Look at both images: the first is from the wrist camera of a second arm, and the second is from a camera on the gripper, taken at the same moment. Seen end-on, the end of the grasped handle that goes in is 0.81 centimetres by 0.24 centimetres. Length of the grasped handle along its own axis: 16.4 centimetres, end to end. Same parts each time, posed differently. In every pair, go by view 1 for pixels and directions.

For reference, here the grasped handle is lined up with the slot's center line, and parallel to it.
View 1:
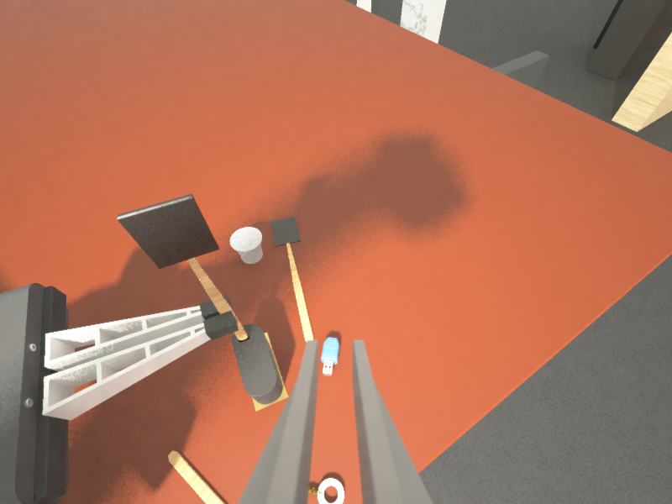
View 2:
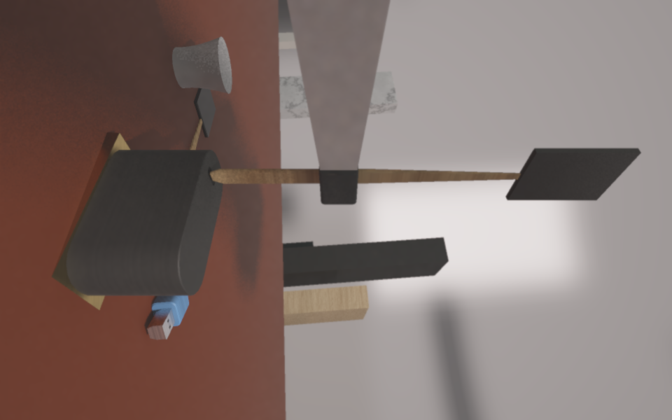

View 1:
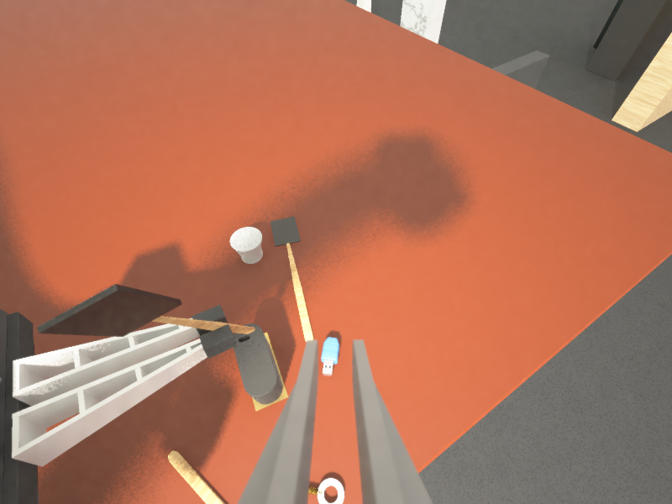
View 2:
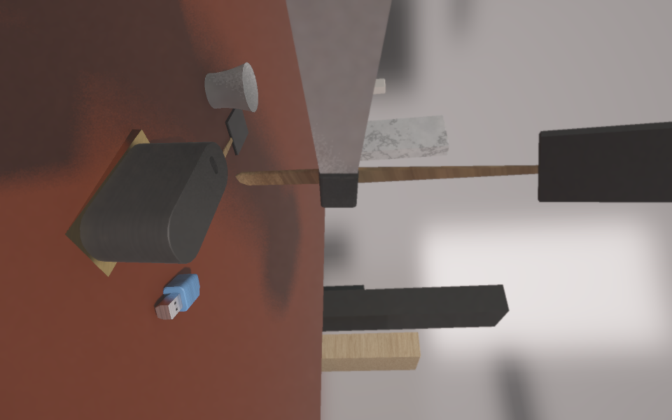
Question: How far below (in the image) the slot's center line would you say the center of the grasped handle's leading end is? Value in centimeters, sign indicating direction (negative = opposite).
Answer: -0.3
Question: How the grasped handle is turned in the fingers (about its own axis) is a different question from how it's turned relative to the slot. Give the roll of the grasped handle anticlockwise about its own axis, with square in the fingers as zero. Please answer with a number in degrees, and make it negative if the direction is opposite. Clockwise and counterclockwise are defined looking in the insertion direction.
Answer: -6
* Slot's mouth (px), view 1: [244, 338]
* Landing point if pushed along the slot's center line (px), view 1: [254, 334]
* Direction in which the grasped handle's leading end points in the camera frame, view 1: [0.13, 0.26, 0.96]

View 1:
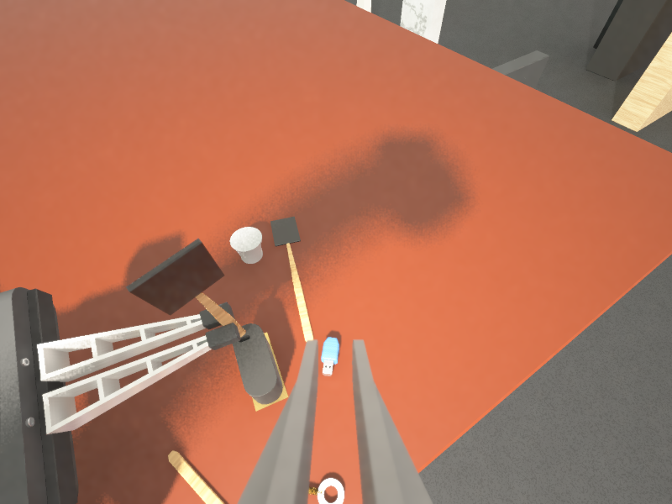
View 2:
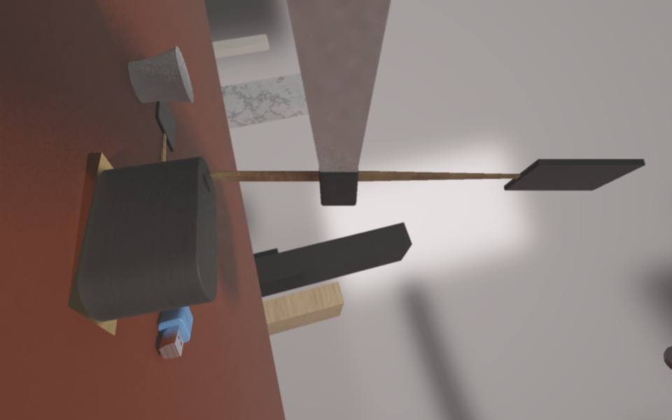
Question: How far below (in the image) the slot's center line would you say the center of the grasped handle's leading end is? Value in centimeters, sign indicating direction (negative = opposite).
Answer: -0.2
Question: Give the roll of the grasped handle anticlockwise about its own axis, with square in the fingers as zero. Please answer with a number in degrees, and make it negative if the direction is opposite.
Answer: +20
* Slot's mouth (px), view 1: [244, 338]
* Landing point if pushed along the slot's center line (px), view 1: [243, 335]
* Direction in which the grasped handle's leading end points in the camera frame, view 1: [-0.08, 0.37, 0.92]
